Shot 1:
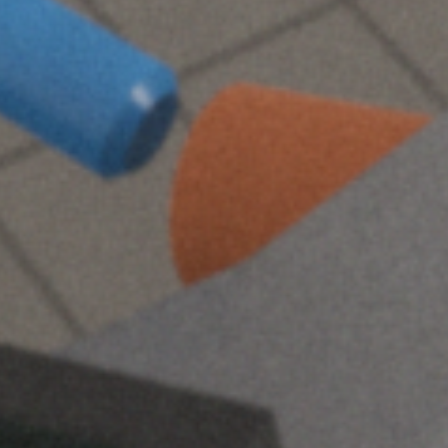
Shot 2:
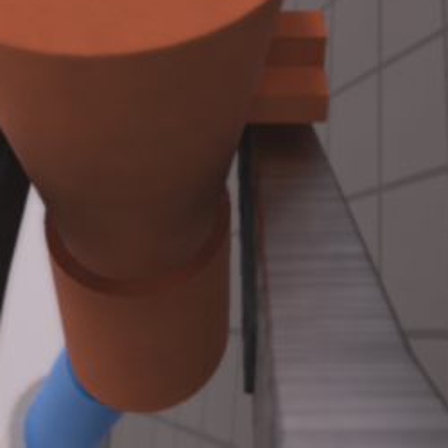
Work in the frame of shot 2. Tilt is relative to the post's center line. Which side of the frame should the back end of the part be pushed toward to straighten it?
Right
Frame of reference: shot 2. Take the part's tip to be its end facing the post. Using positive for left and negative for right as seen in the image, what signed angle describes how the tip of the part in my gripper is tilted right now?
-19°
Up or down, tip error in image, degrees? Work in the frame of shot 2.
Down 8°
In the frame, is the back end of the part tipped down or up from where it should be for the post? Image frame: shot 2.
up
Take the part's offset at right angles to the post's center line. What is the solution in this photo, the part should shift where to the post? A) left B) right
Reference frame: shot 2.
A
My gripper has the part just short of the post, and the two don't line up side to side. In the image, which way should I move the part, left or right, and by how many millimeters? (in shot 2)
Left, 2.3 mm
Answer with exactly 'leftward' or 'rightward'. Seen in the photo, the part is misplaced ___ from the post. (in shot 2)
rightward
